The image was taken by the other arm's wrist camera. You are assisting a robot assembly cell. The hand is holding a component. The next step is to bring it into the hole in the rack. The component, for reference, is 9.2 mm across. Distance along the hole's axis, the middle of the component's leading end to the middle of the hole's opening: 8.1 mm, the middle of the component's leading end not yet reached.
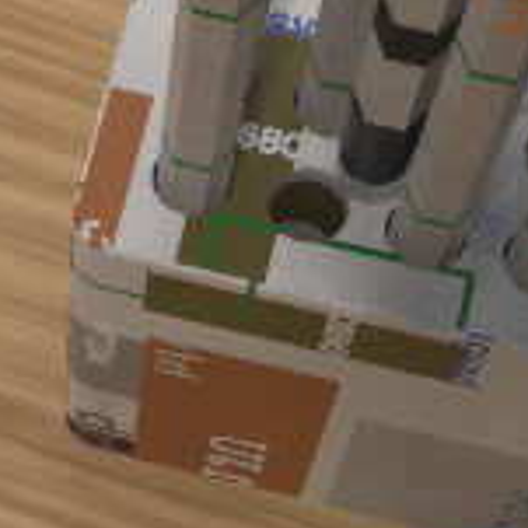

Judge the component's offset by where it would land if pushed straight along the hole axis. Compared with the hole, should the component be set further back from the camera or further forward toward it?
Further forward
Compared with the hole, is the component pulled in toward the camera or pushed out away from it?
Pushed out
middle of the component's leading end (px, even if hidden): [374, 155]
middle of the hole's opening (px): [308, 205]
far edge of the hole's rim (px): [319, 170]
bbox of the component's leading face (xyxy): [344, 129, 403, 181]
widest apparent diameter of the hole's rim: 83 px
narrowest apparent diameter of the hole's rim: 74 px
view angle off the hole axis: 28°
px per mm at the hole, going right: 8.0
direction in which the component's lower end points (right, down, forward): [0.00, 0.29, 0.96]
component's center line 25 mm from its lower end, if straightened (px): [408, 46]
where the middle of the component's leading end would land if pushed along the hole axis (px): [364, 186]
